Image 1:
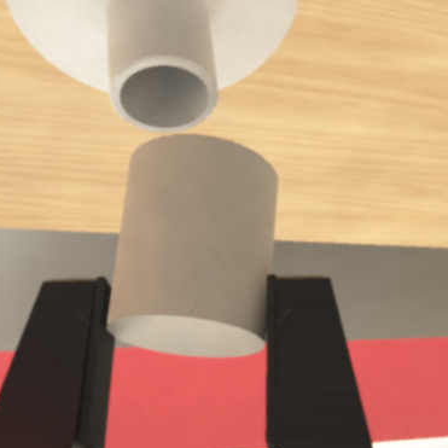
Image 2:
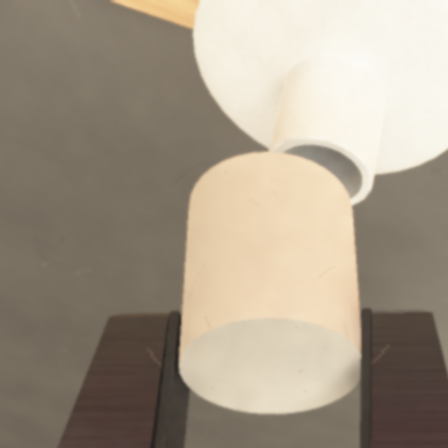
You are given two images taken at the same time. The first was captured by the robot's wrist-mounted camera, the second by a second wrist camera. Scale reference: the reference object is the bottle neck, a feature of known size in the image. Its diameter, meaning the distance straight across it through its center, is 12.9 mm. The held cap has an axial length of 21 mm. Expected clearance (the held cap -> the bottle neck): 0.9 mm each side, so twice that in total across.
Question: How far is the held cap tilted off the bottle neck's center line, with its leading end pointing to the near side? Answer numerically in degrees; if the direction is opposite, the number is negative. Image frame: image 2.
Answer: -9
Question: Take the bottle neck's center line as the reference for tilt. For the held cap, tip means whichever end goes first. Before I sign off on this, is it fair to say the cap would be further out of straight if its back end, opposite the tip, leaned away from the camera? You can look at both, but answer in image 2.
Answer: No
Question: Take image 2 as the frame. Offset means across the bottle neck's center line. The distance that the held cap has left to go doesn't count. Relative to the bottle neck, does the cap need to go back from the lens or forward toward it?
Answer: Back from the lens, 3 mm.
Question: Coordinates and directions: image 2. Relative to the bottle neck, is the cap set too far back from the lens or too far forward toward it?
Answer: Too far forward toward the lens, 3 mm.
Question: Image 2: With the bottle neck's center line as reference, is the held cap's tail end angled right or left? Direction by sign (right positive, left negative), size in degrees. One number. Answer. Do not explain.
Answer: 10
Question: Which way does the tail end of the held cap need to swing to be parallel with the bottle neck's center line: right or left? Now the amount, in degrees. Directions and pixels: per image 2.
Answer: Left, 10 degrees
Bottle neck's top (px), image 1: (164, 98)
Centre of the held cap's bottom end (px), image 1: (205, 173)
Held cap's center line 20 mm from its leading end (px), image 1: (187, 332)
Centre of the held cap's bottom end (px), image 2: (272, 212)
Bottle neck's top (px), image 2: (319, 175)
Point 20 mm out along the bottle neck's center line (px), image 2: (290, 321)
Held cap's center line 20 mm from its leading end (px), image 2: (273, 364)
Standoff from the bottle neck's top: 9 mm
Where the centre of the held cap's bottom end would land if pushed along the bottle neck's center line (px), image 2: (285, 151)
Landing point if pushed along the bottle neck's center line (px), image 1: (199, 115)
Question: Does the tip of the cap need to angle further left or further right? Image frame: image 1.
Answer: Further left
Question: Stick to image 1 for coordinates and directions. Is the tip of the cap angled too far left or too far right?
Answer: Too far right
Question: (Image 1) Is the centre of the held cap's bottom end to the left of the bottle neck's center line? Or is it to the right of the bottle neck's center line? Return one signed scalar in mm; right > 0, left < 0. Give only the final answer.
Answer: 4
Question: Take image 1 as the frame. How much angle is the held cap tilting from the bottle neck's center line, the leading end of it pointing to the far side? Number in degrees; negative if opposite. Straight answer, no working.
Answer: -7
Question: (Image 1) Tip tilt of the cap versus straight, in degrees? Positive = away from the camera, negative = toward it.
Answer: -7°
